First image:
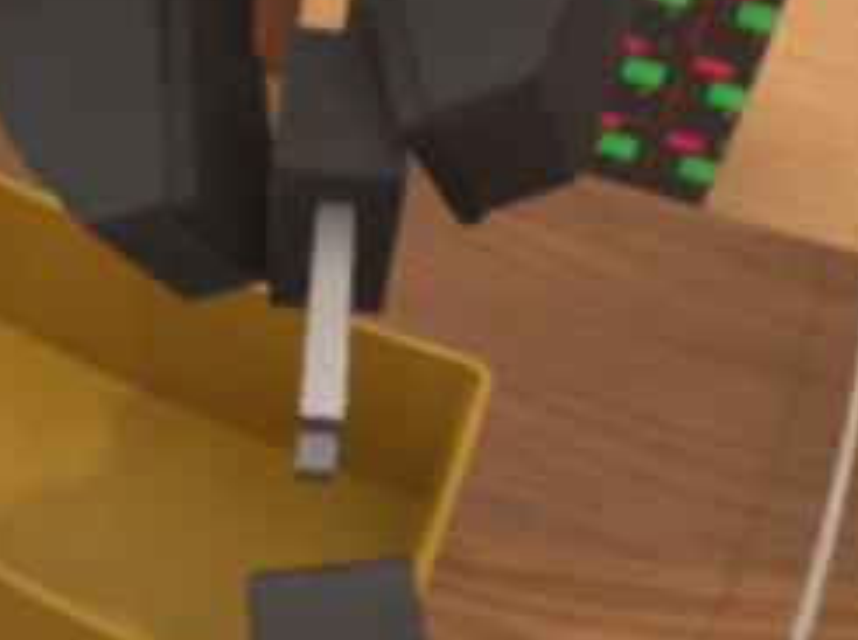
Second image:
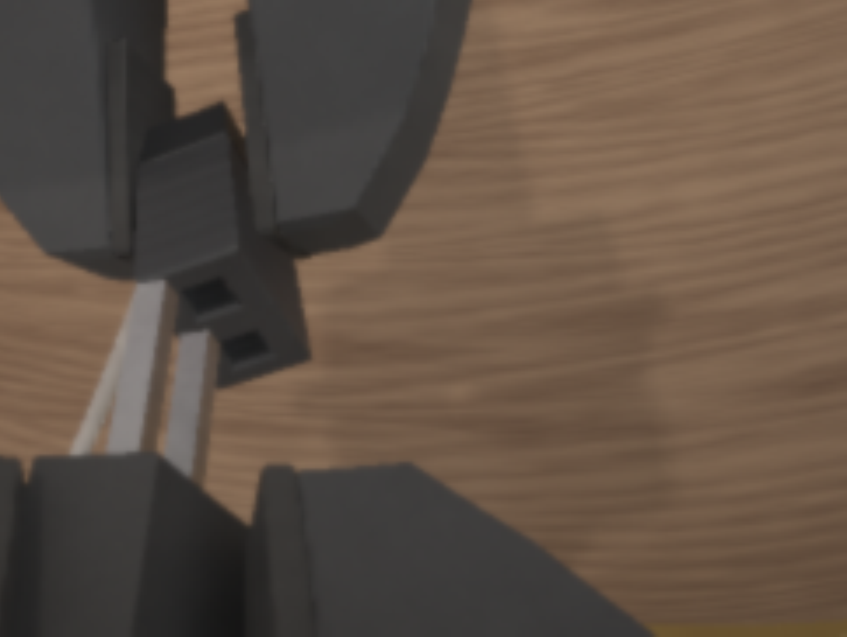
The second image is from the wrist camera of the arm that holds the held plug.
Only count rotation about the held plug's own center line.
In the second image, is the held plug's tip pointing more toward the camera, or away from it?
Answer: away
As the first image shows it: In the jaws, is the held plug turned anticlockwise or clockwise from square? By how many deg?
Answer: clockwise, 27 deg
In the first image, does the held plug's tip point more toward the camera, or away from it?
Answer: toward
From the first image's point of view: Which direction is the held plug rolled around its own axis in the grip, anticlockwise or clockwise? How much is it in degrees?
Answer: clockwise, 27 deg
